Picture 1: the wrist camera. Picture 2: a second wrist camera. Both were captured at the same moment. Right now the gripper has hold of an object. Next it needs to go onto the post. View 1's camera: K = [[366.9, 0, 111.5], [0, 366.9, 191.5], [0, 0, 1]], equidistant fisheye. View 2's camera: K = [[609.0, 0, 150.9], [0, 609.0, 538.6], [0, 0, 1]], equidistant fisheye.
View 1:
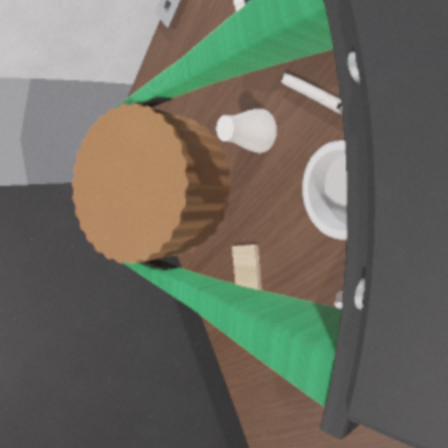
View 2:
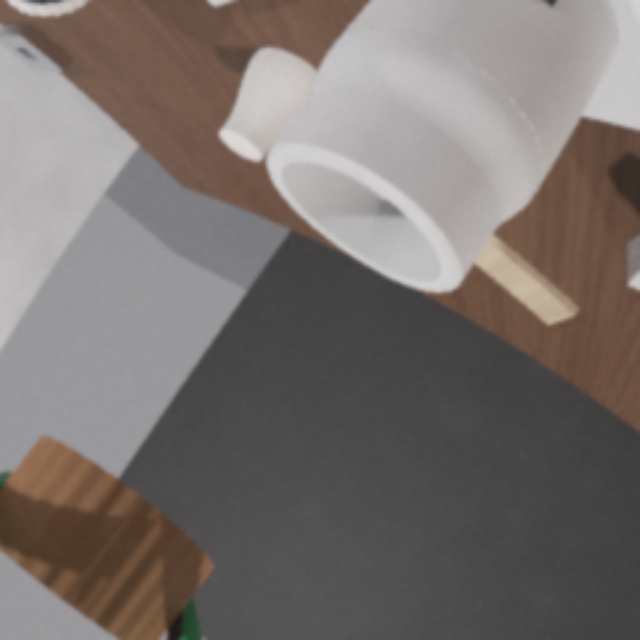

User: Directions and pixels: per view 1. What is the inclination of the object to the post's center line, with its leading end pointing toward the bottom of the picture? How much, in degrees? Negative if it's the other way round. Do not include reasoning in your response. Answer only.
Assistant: 2.9
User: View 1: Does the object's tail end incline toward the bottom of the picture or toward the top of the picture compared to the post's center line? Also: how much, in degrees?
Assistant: up, 2.9 degrees
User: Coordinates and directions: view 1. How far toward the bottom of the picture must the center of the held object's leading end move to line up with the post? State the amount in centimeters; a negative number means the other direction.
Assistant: 0.71
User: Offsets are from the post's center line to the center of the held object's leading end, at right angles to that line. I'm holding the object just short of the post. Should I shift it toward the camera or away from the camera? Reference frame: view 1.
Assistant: I should shift it toward the camera.
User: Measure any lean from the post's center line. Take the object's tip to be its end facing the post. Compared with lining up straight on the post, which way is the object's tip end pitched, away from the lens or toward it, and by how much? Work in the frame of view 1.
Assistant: Away from the lens, 20.5°
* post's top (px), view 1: [338, 190]
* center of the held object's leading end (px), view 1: [169, 185]
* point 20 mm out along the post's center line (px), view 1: [317, 192]
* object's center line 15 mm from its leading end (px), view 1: [146, 184]
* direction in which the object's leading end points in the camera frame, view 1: [0.72, 0.02, 0.69]
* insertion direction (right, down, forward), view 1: [0.92, -0.05, 0.39]
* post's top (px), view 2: [360, 223]
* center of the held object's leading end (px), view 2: [126, 503]
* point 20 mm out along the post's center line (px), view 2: [311, 292]
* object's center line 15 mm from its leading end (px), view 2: [92, 547]
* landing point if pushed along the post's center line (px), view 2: [315, 231]
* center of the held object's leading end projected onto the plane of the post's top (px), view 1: [300, 179]
